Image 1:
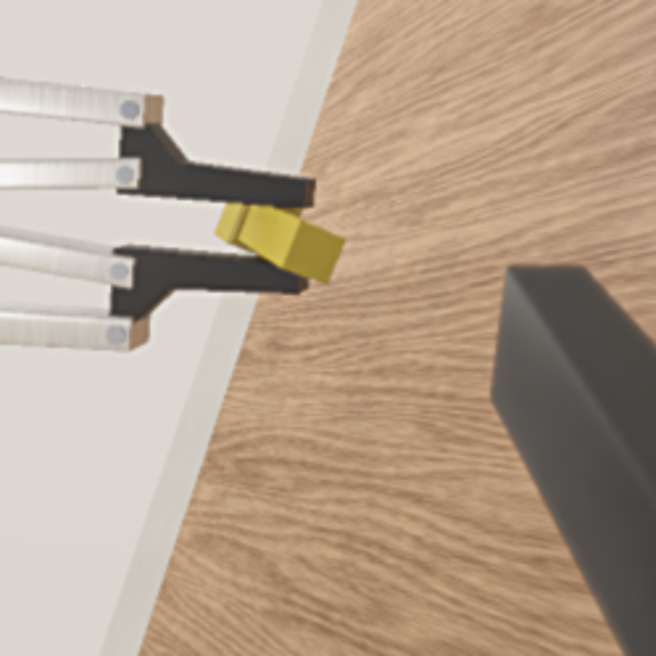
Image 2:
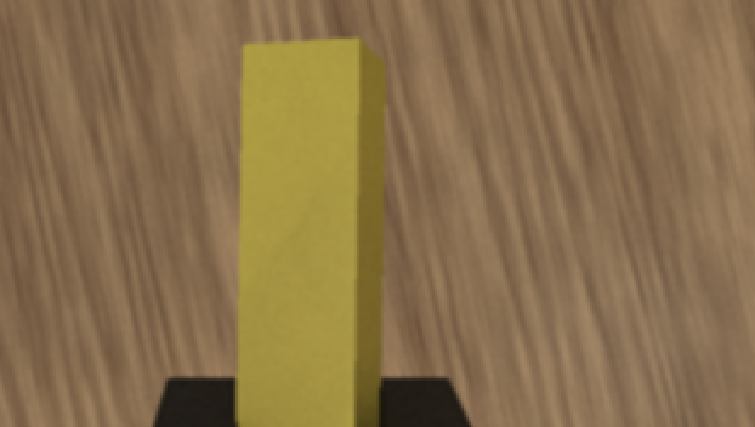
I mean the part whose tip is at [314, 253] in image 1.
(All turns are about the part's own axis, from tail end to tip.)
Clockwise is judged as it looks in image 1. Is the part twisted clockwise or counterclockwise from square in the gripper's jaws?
Clockwise
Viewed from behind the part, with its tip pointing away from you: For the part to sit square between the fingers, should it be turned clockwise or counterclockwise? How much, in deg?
18 degrees clockwise
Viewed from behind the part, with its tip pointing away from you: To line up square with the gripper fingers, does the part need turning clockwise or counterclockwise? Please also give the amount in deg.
18 degrees clockwise
